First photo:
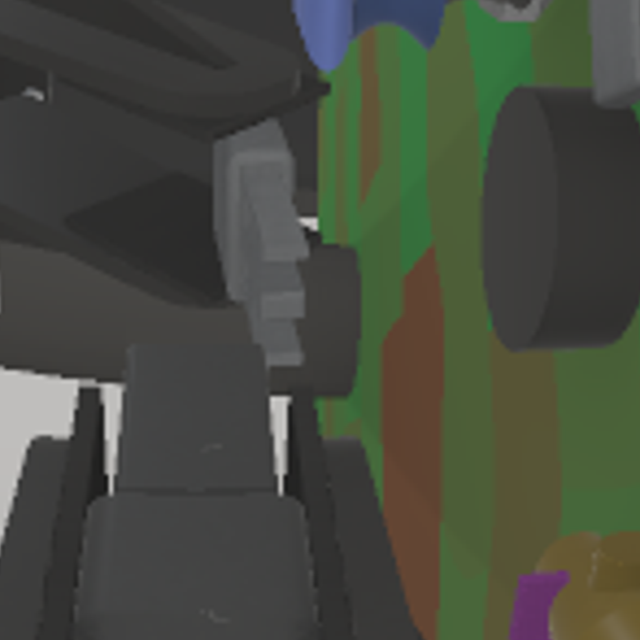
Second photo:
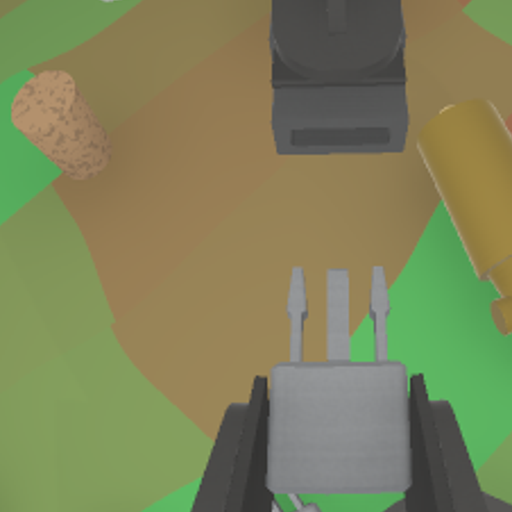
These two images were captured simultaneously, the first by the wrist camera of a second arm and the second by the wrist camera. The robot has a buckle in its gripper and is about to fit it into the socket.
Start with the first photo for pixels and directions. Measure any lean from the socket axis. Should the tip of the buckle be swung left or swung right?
It should be swung left.

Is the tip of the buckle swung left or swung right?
It's swung right.

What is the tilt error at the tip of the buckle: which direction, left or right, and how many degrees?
Right, 4.8°

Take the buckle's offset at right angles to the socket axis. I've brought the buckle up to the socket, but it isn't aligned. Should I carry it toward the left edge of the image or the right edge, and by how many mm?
The left edge, 9.1 mm

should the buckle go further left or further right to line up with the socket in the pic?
further left
